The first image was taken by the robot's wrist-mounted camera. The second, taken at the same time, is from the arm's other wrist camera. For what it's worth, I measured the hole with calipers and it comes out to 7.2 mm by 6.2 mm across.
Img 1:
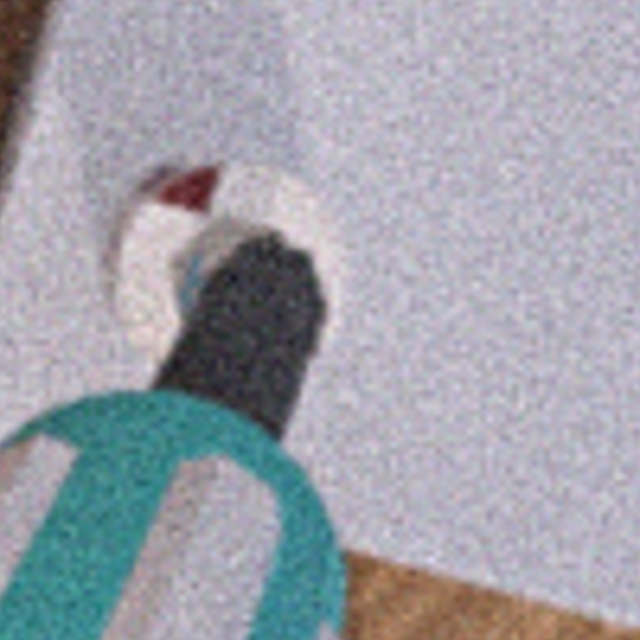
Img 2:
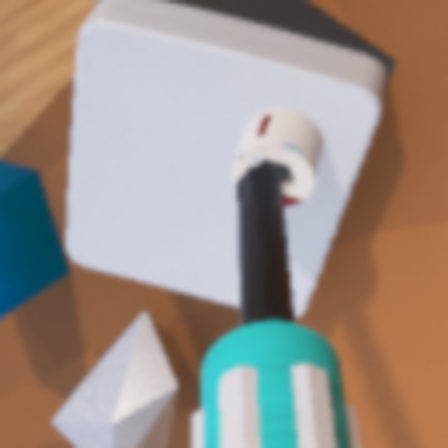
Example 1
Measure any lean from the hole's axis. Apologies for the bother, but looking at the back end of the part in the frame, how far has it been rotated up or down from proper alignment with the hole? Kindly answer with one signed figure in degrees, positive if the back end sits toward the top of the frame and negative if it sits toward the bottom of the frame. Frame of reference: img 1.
-9.0°
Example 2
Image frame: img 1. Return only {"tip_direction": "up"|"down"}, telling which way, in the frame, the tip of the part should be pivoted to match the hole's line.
{"tip_direction": "down"}
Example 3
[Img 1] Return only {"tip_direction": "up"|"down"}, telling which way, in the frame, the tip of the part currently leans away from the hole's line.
{"tip_direction": "up"}
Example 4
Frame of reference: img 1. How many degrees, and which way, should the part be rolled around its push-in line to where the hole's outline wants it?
4.9° clockwise.
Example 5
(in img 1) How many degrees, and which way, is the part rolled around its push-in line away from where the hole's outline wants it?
4.9° counterclockwise.
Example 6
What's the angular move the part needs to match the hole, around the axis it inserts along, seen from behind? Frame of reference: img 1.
4.9 degrees clockwise
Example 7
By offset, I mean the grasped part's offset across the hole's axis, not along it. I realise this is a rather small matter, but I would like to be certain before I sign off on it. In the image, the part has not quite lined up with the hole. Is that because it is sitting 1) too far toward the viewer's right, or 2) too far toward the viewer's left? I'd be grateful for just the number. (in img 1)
1
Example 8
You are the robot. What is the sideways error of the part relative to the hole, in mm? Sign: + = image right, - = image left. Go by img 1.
+2 mm
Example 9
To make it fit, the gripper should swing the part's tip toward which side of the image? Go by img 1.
Left
